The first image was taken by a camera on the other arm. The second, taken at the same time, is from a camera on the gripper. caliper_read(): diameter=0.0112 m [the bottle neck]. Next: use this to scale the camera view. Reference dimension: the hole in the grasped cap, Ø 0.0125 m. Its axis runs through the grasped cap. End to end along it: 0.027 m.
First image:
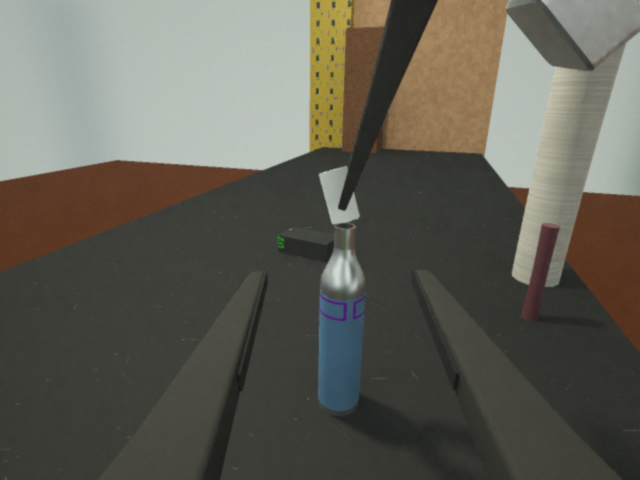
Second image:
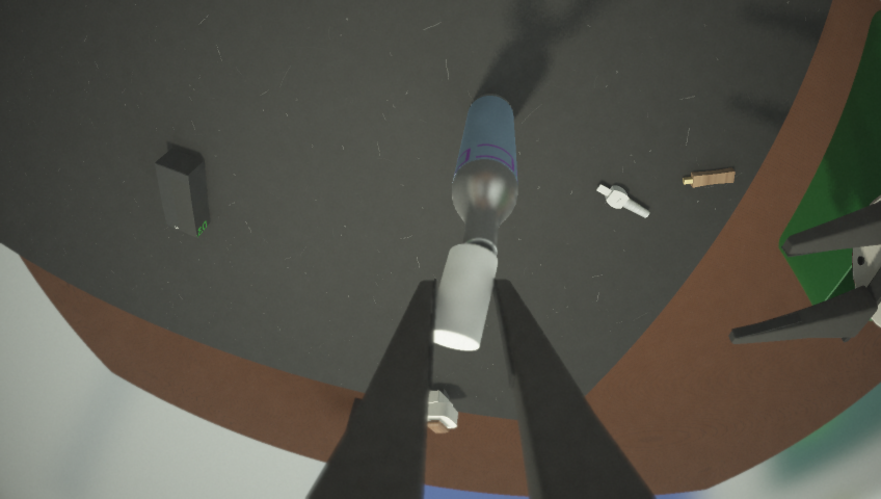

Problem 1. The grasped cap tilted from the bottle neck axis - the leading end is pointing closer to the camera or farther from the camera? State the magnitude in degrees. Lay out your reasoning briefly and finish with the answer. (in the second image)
If it were straight, the grasped cap would be seen about 43° from end-on
It's seen about 61° from end-on
Its rear end leans 61 - 43 = 18° farther from the camera, so its leading end points closer to the camera
Final answer: 18 degrees closer
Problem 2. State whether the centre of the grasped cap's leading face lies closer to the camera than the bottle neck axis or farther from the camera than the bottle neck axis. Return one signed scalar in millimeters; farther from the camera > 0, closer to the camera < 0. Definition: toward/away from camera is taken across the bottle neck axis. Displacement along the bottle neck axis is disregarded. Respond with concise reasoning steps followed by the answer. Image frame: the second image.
The second image: leading end at (473, 257), bottle neck at (479, 252)
The first image: leading end at (345, 220), bottle neck at (345, 225)
Let g be the gap along the axis, d the offset away from the second image's camera, and s the offset to the right in the second image
s ≈ -1.6 mm
In the second image it looks 1.5 mm out along the axis: 0.67 g + 0.74 d + 0.01 s = 1.5
In the first image it looks 2.9 mm out along the axis: 0.95 g + 0.03 d - 0.31 s = 2.9
Solving: g = 2.5 mm, d = -0.2 mm
Final answer: -0.2
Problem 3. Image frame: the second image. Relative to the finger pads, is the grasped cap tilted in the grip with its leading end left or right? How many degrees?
14 degrees right
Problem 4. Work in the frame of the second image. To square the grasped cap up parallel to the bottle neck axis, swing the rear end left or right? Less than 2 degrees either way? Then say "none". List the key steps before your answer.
Leading end at (473, 257)
20 mm back along its center line: (458, 316)
If it were straight, that would be at (467, 307)
The difference has a component of 8.7 px left
At about 3.6 px/mm, that's 8.7 / 3.6 = 2.4 mm
Its rear end leans asin(2.4 / 20) = 7° that way, so its leading end points right
Final answer: right
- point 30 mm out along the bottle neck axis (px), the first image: (347, 169)
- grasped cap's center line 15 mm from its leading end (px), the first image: (338, 193)
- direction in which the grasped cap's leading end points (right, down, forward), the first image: [0.26, 0.95, 0.17]
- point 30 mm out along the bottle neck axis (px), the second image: (471, 330)
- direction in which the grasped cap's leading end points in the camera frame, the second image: [0.25, -0.84, 0.49]
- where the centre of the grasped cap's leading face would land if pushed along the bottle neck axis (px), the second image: (474, 251)
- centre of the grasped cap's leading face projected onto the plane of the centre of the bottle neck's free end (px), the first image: (345, 224)
